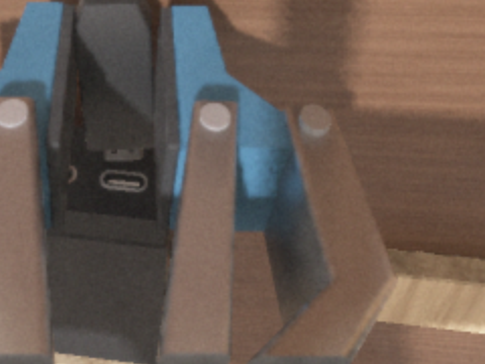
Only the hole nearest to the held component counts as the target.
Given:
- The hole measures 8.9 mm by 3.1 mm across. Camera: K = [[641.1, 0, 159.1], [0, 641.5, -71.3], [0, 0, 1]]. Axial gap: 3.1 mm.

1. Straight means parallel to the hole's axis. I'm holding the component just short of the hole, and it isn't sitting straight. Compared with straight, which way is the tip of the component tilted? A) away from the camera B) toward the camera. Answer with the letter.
B
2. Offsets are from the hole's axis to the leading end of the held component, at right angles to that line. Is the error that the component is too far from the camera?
Yes
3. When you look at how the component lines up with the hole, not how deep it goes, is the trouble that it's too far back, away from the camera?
Yes
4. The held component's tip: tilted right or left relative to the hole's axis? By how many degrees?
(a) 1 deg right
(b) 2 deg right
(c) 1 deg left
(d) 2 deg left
b
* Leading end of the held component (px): (123, 156)
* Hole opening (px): (123, 180)
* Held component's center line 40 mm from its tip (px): (112, 15)
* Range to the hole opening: 14.7 cm
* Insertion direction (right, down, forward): [-0.03, 0.81, 0.58]
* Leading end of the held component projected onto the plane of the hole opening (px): (123, 165)
